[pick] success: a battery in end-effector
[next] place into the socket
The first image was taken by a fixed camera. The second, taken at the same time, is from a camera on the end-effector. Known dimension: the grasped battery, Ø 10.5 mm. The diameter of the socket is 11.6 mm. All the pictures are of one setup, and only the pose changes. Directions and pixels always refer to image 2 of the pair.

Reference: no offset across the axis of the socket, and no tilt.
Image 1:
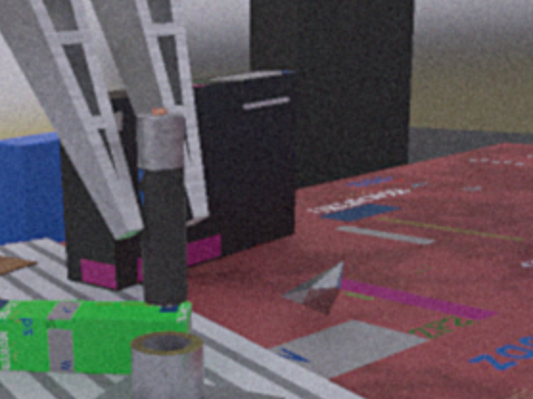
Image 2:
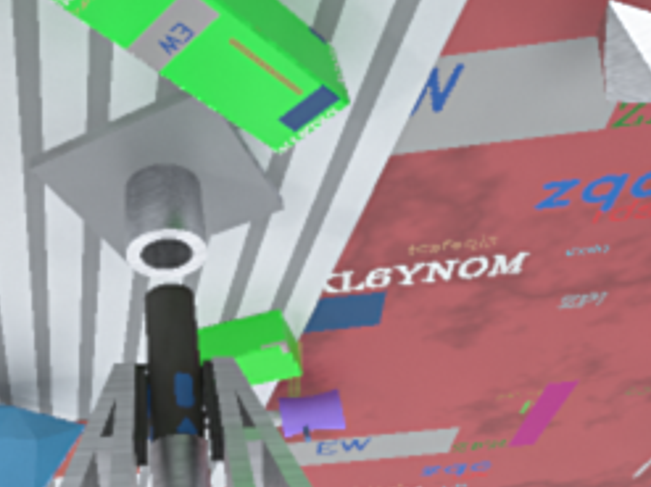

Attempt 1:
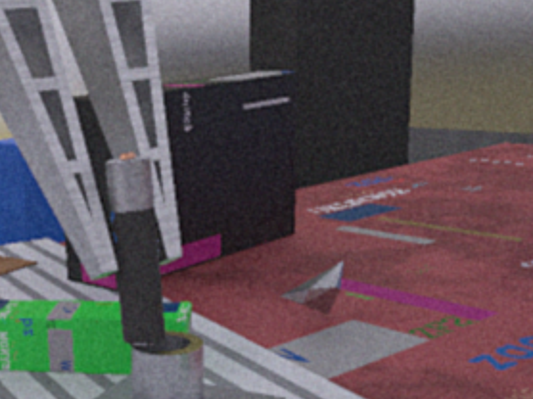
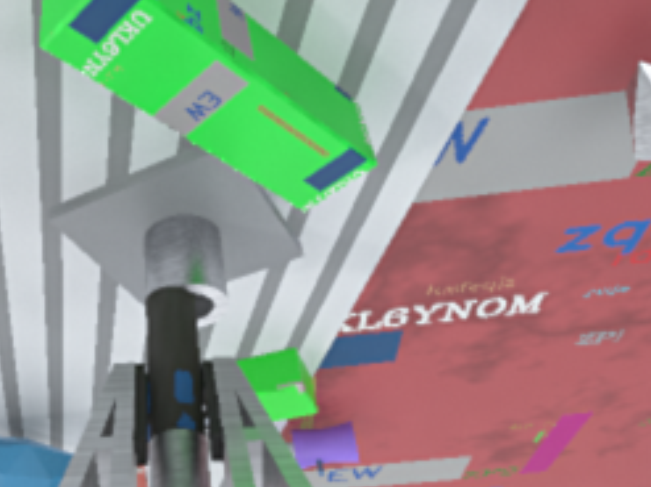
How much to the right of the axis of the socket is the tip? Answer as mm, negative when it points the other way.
-3.5
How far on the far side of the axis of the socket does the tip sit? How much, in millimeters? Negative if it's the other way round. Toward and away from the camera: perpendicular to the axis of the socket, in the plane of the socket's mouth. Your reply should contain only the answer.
-4.2
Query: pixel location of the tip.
[170, 300]
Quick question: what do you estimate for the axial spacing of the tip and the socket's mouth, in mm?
0.5 mm

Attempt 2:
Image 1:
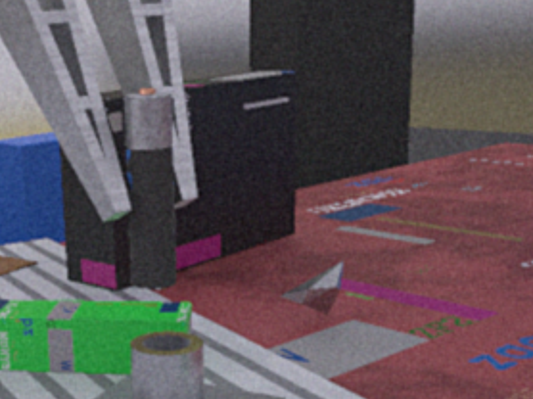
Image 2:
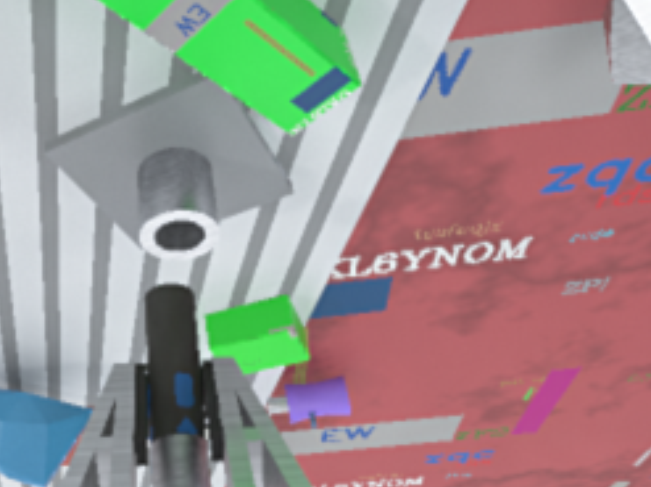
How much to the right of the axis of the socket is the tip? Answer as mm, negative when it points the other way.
-3.1
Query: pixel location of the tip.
[169, 295]
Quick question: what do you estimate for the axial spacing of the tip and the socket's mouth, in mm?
15.4 mm

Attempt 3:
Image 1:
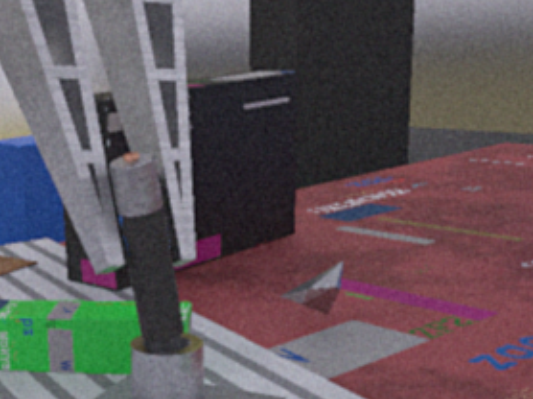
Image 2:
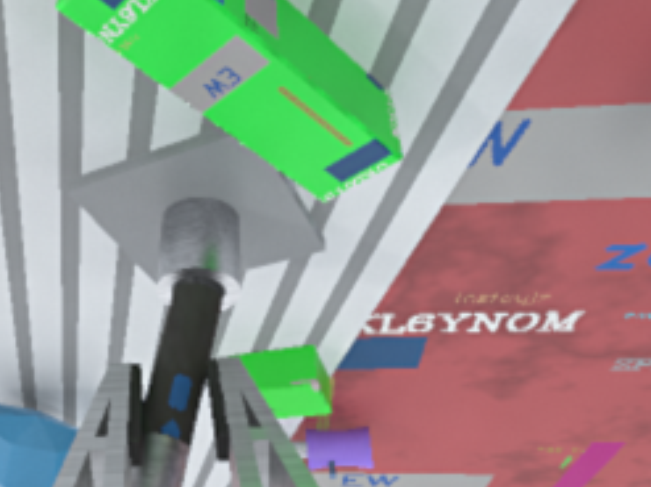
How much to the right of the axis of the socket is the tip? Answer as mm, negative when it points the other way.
0.0
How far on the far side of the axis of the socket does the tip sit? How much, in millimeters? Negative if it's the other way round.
-1.5
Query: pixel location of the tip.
[198, 295]
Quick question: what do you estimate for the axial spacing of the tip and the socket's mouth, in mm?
2.0 mm

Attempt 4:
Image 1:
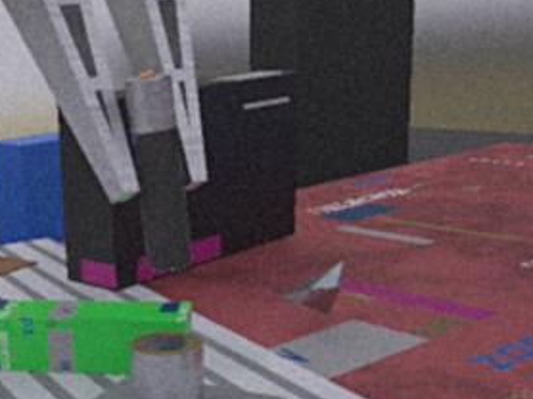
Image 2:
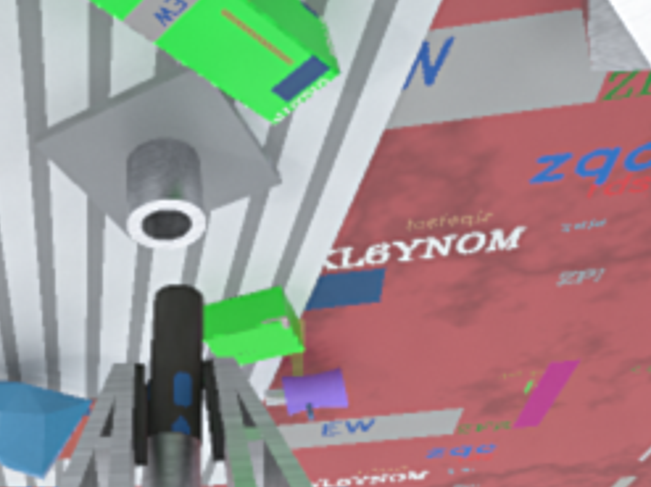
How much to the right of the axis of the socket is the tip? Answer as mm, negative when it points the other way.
+1.7
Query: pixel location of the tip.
[179, 297]
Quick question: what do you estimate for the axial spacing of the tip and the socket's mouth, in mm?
19.3 mm
